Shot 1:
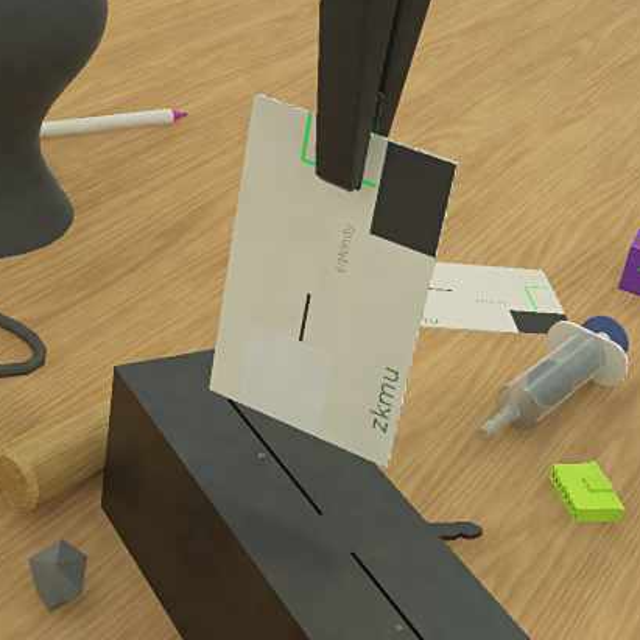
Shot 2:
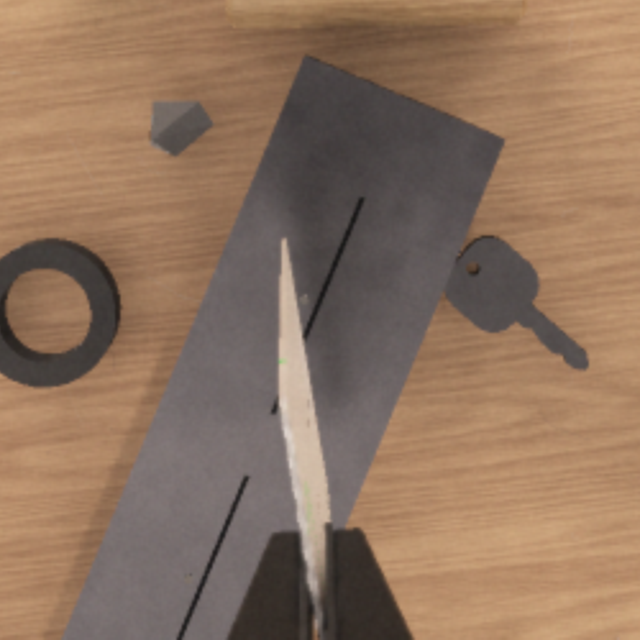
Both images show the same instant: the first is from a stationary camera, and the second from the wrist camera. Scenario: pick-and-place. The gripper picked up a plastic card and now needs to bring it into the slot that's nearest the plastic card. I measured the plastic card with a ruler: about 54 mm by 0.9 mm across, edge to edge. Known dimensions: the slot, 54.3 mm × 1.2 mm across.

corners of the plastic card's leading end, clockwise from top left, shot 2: (282,245), (286,244), (326,481), (322,482)
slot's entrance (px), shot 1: (272,453)
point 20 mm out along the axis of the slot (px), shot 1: (282,393)
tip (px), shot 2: (304,363)
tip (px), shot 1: (296,427)
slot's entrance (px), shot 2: (317,305)
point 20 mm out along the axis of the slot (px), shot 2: (318,334)

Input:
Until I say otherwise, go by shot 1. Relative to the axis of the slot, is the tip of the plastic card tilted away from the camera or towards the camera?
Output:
towards

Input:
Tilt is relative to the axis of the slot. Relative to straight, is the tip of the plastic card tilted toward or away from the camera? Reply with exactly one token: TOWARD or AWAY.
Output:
TOWARD

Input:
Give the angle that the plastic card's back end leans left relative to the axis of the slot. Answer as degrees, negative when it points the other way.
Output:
-1

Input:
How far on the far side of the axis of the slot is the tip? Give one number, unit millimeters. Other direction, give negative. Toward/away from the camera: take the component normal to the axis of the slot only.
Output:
-6.8

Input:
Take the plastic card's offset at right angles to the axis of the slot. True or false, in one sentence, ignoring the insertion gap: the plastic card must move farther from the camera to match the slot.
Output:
True, it must move farther from the camera.
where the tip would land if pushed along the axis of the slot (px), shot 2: (305,339)

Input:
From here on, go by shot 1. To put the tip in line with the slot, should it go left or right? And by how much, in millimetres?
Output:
left, 5.0 mm

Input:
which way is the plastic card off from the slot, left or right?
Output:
right
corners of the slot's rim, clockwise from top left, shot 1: (228,401), (232,400), (321,511), (317,512)

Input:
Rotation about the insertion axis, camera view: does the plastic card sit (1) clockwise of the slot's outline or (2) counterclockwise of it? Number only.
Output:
2

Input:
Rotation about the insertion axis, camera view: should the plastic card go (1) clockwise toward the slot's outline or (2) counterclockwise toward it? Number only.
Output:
1
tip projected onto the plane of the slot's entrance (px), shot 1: (288,471)
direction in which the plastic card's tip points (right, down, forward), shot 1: [-0.15, 0.87, 0.46]
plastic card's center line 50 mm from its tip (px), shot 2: (311,478)

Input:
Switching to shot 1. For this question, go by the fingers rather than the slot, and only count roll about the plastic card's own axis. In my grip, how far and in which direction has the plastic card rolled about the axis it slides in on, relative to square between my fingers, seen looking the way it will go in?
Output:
6° counterclockwise

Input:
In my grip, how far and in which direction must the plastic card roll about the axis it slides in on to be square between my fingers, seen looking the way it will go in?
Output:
6° clockwise
